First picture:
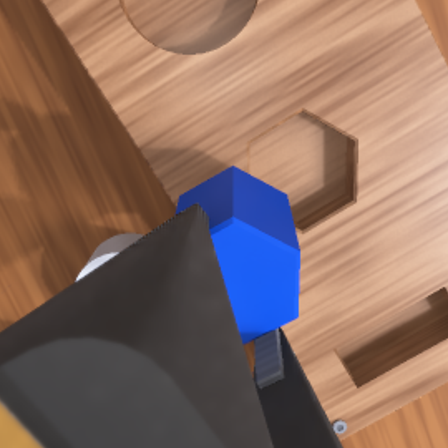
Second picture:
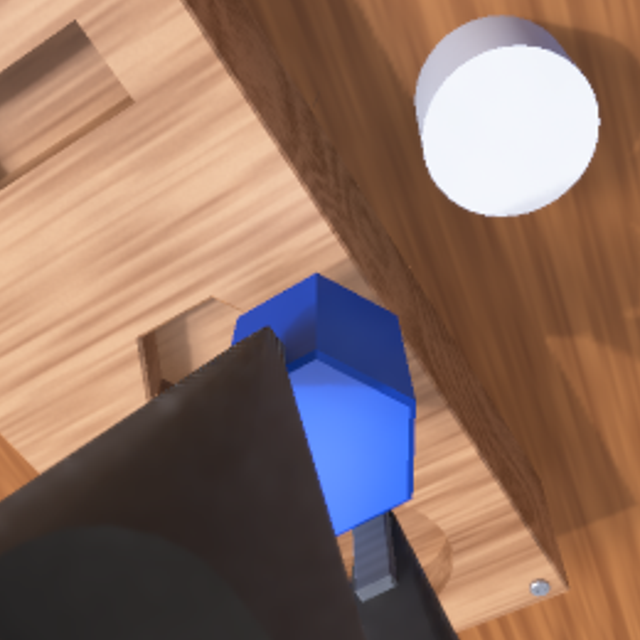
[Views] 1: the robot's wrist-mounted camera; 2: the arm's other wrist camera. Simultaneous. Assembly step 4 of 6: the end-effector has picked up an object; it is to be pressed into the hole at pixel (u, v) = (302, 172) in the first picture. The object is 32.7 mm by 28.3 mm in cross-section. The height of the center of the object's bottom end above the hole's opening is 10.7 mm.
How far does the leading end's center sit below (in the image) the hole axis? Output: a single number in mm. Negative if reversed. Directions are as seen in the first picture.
11.6
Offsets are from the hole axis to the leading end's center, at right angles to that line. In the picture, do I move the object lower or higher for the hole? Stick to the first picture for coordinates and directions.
Move it higher in the picture.
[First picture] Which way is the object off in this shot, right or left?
It's off to the left.
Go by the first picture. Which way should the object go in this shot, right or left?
It should go right.
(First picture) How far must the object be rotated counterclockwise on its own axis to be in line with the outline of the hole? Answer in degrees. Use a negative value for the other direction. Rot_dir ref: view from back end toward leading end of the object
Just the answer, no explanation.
1
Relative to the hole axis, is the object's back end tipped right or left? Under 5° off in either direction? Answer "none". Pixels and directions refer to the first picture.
none
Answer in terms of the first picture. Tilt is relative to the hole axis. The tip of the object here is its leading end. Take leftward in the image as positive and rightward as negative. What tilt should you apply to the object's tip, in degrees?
2°
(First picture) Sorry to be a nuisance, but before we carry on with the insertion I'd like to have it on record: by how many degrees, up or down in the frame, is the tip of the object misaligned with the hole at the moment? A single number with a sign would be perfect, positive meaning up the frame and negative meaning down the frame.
+9°
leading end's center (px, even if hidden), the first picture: (233, 222)
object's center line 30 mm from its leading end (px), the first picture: (233, 274)
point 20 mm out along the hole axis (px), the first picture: (313, 185)
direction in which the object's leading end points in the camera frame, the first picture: [0.00, -0.41, 0.91]
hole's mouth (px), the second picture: (220, 375)
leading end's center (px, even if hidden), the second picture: (317, 356)
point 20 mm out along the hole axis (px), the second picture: (207, 436)
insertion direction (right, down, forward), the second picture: [0.03, -0.55, 0.84]
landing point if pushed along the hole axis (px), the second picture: (319, 326)
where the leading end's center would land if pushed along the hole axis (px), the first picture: (232, 213)
